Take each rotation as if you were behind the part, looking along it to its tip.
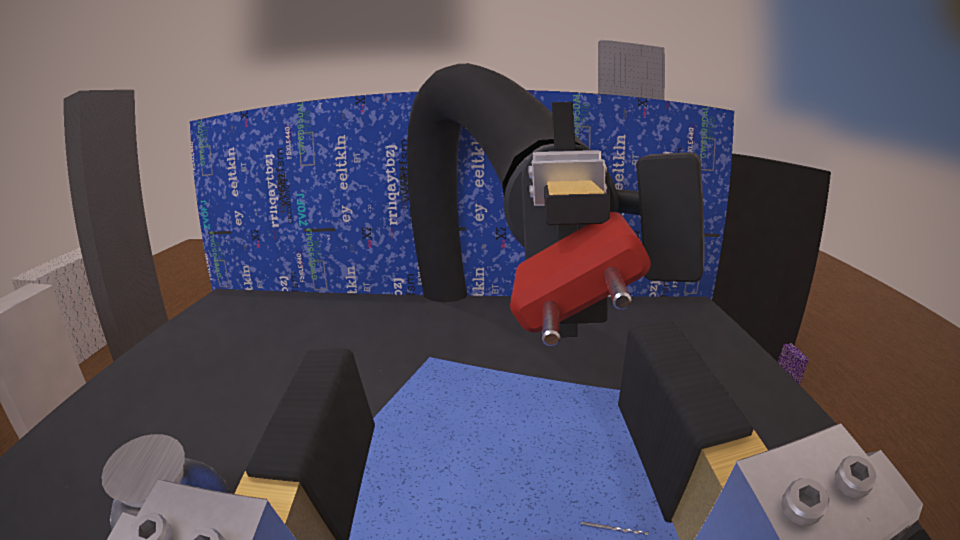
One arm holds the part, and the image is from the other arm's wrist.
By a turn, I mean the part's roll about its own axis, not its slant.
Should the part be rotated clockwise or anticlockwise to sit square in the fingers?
anticlockwise
